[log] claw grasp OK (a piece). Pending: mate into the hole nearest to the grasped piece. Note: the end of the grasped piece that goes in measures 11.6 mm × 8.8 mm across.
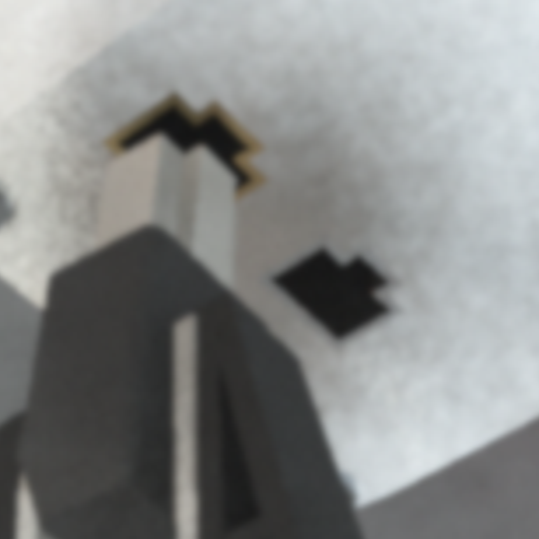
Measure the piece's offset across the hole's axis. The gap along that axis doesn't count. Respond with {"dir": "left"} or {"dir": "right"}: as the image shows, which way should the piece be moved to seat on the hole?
{"dir": "right"}

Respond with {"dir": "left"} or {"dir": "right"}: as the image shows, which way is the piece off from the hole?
{"dir": "left"}

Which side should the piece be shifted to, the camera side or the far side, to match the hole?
The far side, 1.7 mm.

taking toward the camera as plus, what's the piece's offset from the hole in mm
+1.7 mm

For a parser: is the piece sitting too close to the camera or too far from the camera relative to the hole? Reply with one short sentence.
It is too close to the camera.

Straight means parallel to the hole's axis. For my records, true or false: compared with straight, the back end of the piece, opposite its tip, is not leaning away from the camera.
False

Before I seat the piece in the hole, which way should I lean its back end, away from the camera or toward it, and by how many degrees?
Toward the camera, by 4 degrees.

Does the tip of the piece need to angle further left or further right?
Further left

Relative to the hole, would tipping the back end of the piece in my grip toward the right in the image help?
Yes
